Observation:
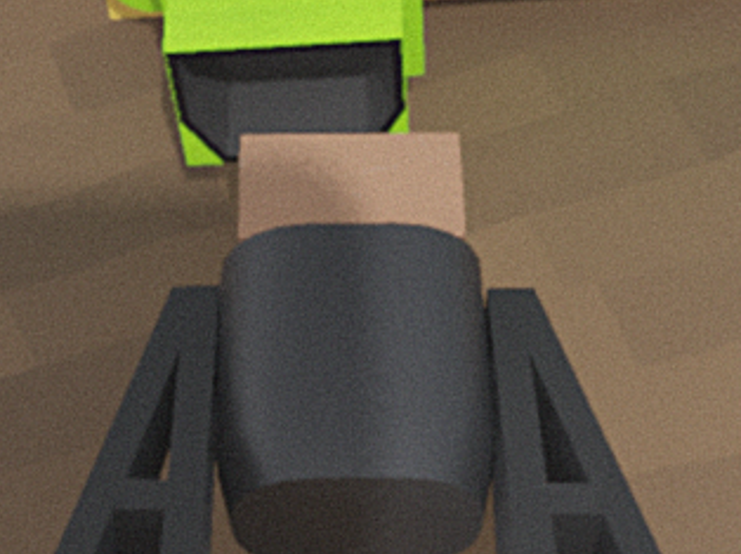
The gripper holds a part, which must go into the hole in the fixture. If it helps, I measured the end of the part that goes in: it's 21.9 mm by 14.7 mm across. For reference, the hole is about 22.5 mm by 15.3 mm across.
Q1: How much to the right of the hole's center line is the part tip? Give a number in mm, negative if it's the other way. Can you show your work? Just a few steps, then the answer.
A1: Tip at (347, 179), hole at (290, 104)
Gap along the axis ≈ 11.0 mm
Pushed straight in, it lands at (347, 101)
Its miss has a component of 57.0 px to the right
Scale that way ≈ 9.26 px/mm
Offset = 57.0 / 9.26 = 6.2 mm
So: 6.2

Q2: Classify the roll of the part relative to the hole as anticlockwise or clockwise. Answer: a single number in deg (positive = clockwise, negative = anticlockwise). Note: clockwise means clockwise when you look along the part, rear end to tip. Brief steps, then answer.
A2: Across its tip, its midline runs from (242, 180) to (452, 178)
Matched to the hole, that would run from (243, 185) to (453, 172)
So it's rolled about 5° clockwise
So: 5

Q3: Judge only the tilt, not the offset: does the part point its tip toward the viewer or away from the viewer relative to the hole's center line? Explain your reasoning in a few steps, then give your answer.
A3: If it were straight, the part would be seen about 49° from end-on
It's seen about 51° from end-on
Its rear end leans 51 - 49 = 2° away from the viewer, so its tip points toward the viewer
So: Toward

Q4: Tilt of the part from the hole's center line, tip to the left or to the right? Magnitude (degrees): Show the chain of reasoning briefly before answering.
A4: Tip at (347, 179)
30 mm back along its center line: (353, 425)
If it were straight, that would be at (348, 420)
The difference has a component of 6.1 px to the right
At about 10.56 px/mm, that's 6.1 / 10.56 = 0.6 mm
Its rear end leans asin(0.6 / 30) = 1° that way, so its tip points to the left
So: 1 degree left

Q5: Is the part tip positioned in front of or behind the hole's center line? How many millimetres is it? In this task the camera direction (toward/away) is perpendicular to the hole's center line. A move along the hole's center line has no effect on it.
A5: 0.5 mm in front

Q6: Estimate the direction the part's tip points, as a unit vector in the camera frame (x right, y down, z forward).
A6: [0.01, -0.86, 0.51]
